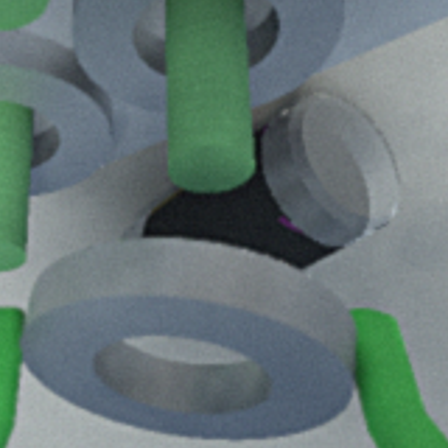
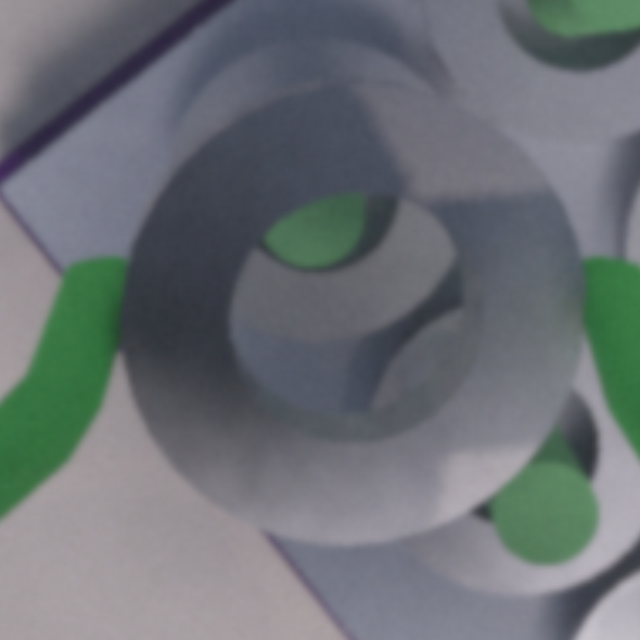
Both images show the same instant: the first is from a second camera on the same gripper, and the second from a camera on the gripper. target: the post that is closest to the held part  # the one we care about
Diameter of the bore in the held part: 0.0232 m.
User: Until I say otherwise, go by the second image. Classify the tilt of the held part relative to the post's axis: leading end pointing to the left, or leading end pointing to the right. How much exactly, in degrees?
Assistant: Left, 9°
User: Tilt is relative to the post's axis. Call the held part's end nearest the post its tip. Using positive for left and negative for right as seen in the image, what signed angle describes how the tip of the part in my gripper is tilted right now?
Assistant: 9°
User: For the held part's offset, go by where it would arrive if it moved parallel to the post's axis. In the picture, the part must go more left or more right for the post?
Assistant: More left
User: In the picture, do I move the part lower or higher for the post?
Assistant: Move it higher in the picture.
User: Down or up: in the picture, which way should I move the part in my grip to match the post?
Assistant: up
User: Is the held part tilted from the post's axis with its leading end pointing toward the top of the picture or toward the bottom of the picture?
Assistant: Up
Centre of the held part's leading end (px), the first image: (189, 326)
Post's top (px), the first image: (210, 169)
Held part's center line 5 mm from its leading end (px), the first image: (184, 359)
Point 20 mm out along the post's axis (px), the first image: (215, 291)
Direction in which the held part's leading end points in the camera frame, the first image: [0.18, -0.88, 0.43]
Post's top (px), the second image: (311, 214)
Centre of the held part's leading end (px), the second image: (345, 298)
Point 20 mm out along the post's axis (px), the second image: (304, 239)
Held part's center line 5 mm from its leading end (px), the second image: (354, 311)
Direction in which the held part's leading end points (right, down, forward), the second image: [-0.12, -0.12, 0.99]
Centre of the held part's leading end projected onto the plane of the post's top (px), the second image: (346, 252)
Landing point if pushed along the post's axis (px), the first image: (184, 151)
